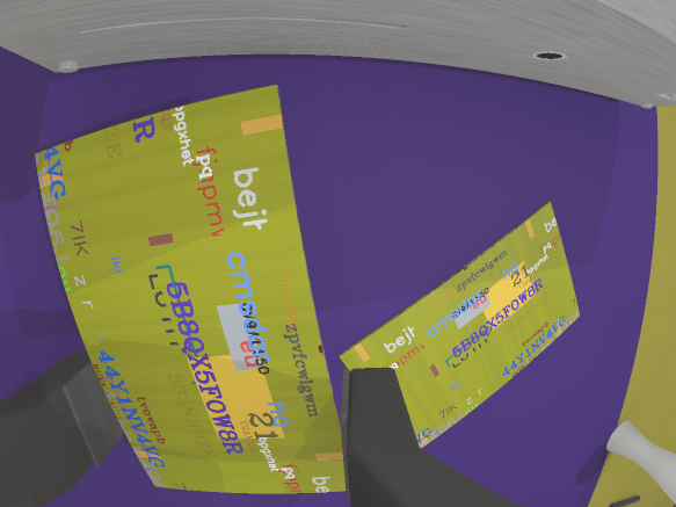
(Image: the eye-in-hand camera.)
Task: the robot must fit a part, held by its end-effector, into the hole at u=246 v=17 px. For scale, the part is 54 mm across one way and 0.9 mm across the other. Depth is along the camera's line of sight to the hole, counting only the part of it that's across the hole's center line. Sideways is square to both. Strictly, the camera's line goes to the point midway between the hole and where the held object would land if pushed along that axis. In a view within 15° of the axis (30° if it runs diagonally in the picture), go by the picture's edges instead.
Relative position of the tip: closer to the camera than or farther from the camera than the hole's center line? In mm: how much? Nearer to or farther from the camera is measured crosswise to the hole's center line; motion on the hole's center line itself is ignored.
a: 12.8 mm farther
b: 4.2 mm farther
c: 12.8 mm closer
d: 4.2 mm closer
a
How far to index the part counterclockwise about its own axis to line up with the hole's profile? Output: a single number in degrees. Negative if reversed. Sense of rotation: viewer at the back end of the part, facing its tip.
-19
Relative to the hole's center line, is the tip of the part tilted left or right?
Left
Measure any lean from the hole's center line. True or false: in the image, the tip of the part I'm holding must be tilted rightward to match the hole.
True
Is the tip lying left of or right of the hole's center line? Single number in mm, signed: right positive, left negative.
-18.7
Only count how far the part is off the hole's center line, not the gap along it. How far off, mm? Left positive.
18.7 mm
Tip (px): (134, 119)
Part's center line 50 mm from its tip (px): (196, 374)
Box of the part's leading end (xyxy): [38, 85, 269, 152]
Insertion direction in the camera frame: [-0.01, -0.98, -0.22]
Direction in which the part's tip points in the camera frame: [-0.13, -0.96, -0.24]
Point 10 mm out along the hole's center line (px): (244, 77)
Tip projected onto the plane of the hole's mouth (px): (135, 42)
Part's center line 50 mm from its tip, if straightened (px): (168, 375)
